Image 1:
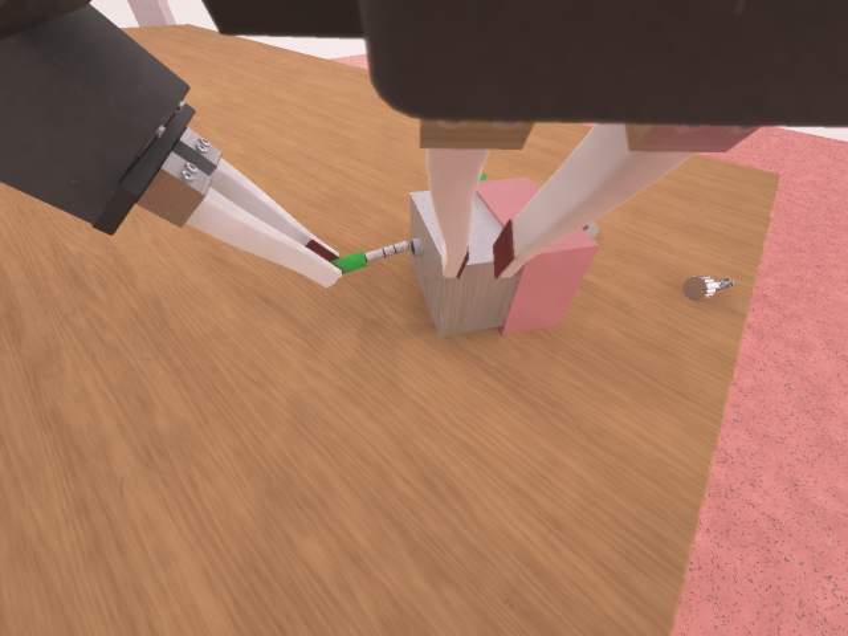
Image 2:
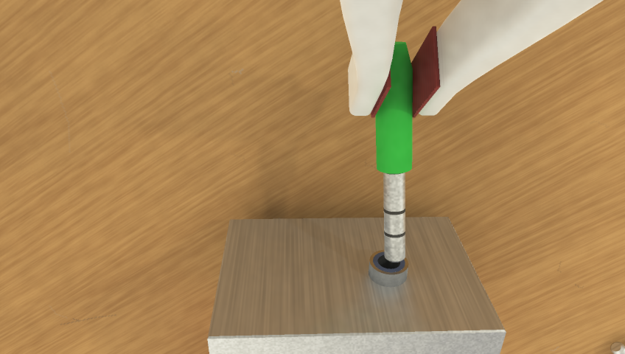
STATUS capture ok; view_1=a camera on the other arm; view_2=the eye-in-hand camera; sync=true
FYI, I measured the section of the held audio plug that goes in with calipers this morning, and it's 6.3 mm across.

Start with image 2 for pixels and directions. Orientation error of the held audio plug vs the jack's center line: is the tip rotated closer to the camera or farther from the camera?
closer
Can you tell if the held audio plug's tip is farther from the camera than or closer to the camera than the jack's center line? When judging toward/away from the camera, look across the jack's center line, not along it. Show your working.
Image 2: tip at (394, 258), jack at (389, 261)
Image 1: tip at (407, 245), jack at (412, 248)
Let g be the gap along the axis, d the offset away from image 2's camera, and s the offset to the right in image 2
s ≈ 1.7 mm
In image 2 it looks 1.1 mm out along the axis: 0.78 g + 0.63 d = 1.1
In image 1 it looks 2.9 mm out along the axis: 0.98 g + 0.15 d + 0.12 s = 2.9
Solving: g = 3.1 mm, d = -2.0 mm
=> closer
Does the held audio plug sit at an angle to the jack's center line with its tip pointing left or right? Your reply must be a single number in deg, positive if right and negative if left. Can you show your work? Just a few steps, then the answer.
Tip at (394, 258)
50 mm back along its center line: (393, 98)
If it were straight, that would be at (413, 106)
The difference has a component of 21.2 px left
At about 3.82 px/mm, that's 21.2 / 3.82 = 5.5 mm
Its back end leans asin(5.5 / 50) = 6° that way, so its tip points right
=> 6
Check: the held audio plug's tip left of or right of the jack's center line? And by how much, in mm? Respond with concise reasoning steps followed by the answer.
Tip at (394, 258), jack at (389, 261)
Gap along the axis ≈ 3.1 mm
Pushed straight in, it lands at (393, 266)
Its miss has a component of 5.5 px right
Scale that way ≈ 3.23 px/mm
Offset = 5.5 / 3.23 = 1.7 mm
=> right, 1.7 mm
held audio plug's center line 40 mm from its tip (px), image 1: (350, 263)
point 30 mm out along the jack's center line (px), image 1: (368, 254)
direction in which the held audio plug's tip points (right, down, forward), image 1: [0.94, -0.33, 0.12]
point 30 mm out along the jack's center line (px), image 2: (398, 179)
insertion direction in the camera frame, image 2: [-0.01, 0.87, 0.49]
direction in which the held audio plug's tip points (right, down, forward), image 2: [0.07, 0.93, 0.35]
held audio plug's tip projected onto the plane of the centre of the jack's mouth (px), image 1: (412, 244)
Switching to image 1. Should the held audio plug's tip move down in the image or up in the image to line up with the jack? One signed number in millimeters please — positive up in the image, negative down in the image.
-2.6
